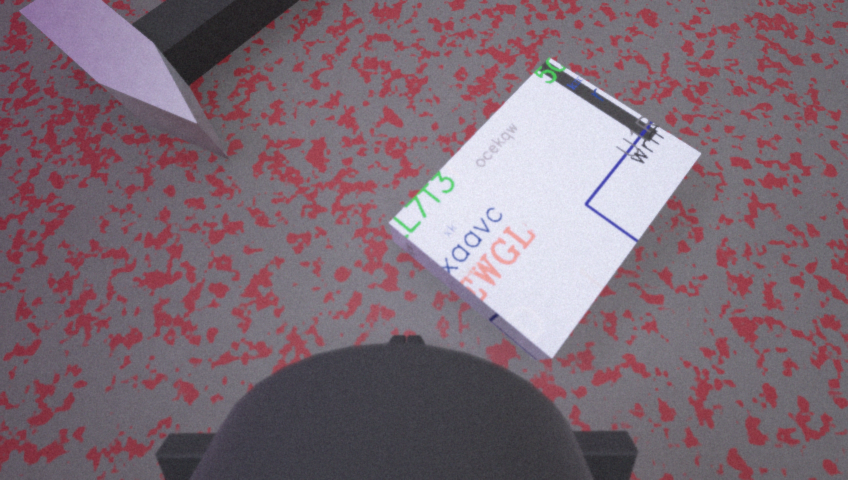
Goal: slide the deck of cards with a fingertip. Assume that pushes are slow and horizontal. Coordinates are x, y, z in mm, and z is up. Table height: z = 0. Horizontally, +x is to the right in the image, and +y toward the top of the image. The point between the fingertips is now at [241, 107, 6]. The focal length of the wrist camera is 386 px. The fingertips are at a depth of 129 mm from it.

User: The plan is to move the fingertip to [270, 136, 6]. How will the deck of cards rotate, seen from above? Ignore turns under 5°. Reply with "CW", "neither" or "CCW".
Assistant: neither
